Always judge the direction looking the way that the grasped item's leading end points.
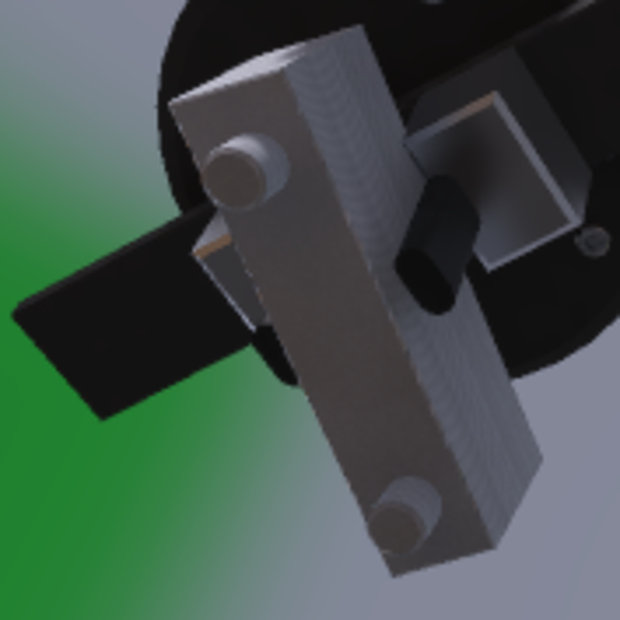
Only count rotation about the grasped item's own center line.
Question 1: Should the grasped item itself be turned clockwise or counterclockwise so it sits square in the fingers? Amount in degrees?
clockwise, 9.8 degrees
